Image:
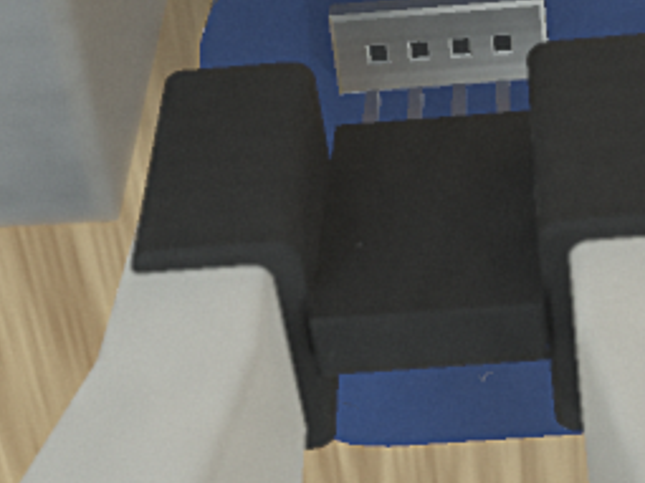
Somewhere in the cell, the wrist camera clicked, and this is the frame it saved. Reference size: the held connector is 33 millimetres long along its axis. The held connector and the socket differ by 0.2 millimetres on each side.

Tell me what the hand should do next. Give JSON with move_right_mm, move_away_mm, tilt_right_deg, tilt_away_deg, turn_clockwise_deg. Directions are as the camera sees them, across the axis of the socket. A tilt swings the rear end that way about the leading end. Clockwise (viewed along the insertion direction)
{"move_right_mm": 0.1, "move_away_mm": -0.1, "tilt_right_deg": 0, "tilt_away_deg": 0, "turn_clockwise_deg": 0}
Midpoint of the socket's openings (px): (440, 49)
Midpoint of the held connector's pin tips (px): (437, 90)
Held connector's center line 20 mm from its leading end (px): (433, 229)
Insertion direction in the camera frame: [0.02, -0.43, 0.90]
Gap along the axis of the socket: 7.0 mm
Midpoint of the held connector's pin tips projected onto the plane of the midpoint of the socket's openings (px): (439, 50)
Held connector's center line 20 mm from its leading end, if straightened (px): (433, 229)
